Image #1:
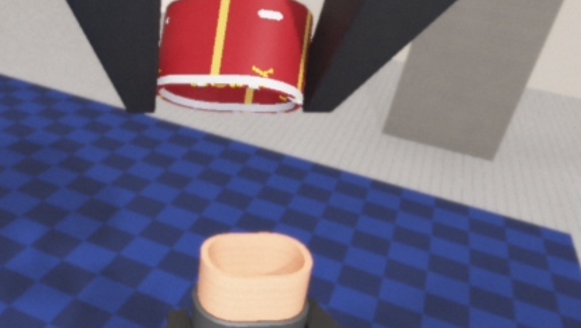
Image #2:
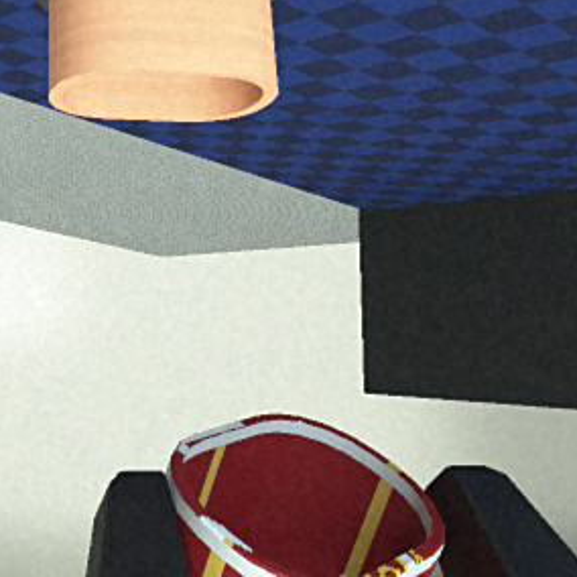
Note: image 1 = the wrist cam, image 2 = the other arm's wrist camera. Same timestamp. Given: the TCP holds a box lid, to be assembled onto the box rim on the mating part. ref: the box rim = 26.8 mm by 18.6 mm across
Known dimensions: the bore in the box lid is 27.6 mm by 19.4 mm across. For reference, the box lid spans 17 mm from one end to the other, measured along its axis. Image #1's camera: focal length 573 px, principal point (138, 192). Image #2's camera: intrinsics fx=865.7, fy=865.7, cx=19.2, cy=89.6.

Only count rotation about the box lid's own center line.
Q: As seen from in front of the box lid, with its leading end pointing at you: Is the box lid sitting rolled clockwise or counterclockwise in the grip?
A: counterclockwise
